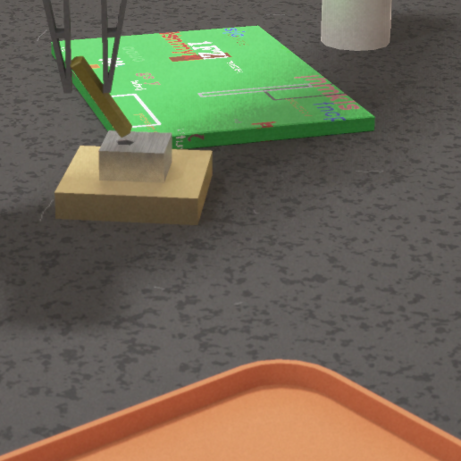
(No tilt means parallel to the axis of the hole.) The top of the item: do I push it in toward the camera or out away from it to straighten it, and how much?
Out away from the camera, 14 degrees
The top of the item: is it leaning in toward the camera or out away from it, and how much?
In toward the camera, 14 degrees
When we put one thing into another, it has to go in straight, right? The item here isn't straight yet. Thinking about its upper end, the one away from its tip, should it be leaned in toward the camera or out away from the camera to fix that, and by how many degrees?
Out away from the camera, 14 degrees.
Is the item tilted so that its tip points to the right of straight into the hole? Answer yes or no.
yes
